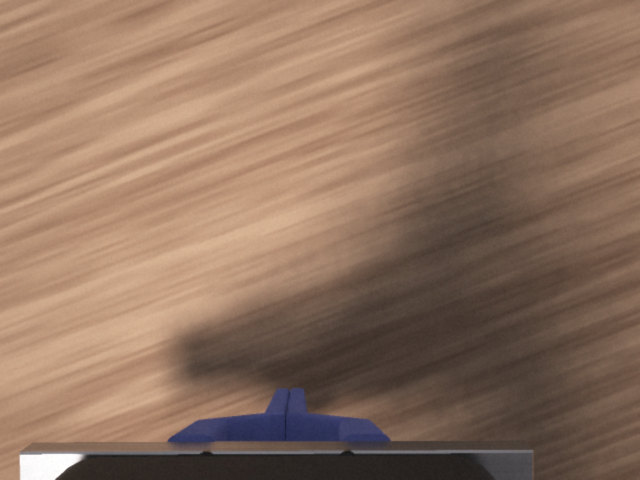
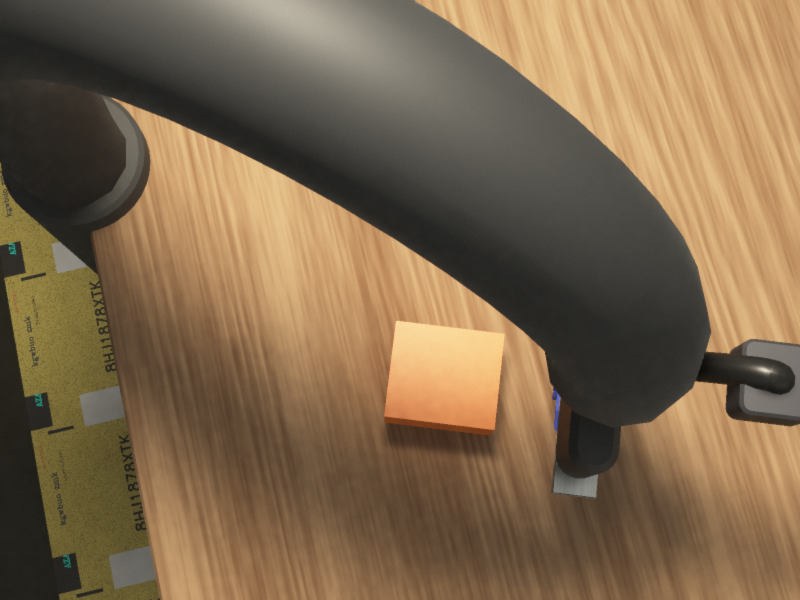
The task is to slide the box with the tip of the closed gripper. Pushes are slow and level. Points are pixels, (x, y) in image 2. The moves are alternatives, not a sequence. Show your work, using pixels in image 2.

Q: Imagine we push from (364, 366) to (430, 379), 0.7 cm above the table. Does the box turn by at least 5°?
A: Center of mass: (443, 378)
The line of the push goes through the center of mass.
That leaves almost no lever to turn it.
Answer: No

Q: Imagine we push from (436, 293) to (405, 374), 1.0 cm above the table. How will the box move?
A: Center of mass: (443, 378)
Looking along the push, its line passes 2.3 cm right of the center of mass.
Pushing on the right turns it counterclockwise.
Answer: It slides, and turns counterclockwise by about 35° (seen from above).
